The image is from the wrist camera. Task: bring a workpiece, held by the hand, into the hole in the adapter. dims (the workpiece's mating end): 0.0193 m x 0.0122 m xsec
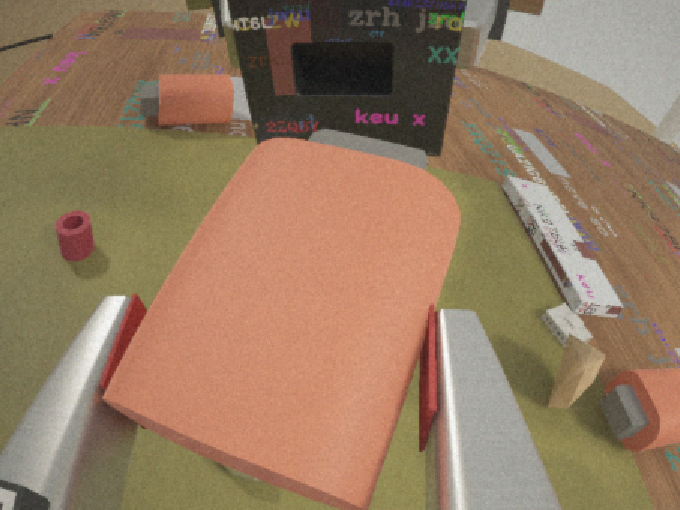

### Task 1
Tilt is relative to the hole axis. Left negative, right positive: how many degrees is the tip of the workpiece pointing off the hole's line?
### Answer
18°
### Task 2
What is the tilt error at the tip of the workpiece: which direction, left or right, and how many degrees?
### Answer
Right, 18°
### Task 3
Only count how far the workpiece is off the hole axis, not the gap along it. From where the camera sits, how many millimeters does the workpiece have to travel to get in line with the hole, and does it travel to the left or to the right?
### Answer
7.4 mm, to the left
